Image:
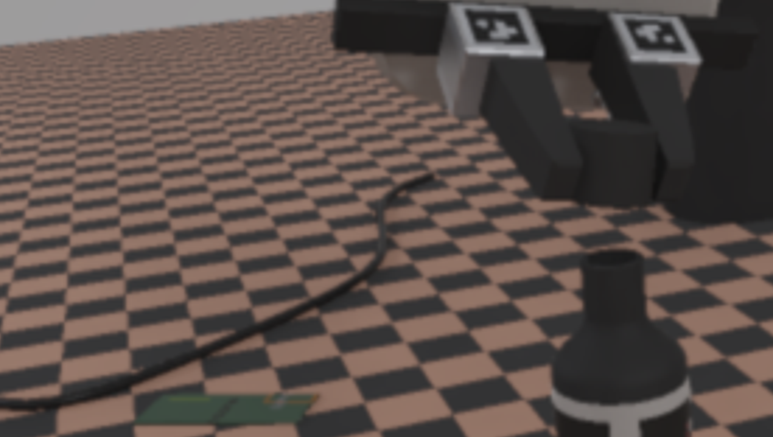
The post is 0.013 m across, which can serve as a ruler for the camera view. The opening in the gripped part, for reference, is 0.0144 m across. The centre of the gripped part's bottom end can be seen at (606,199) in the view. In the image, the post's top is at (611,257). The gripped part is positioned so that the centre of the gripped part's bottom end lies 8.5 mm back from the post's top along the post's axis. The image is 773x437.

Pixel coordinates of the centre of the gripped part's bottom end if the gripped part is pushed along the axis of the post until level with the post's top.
(609,239)

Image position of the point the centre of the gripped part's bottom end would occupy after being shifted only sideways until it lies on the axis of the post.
(608,216)

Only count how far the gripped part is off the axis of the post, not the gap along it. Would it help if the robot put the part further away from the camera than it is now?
No

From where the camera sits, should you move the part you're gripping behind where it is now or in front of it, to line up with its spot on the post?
In front

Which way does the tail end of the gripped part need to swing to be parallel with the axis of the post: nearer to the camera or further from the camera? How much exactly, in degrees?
nearer, 3°

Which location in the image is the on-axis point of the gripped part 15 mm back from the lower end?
(612,127)

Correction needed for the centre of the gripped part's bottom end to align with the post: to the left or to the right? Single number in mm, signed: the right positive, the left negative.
0

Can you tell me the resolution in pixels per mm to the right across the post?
5.0

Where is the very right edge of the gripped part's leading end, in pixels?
(651,203)

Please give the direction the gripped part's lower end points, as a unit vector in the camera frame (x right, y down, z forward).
[-0.08, 0.95, 0.32]

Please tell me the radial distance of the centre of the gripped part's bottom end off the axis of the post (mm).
13 mm
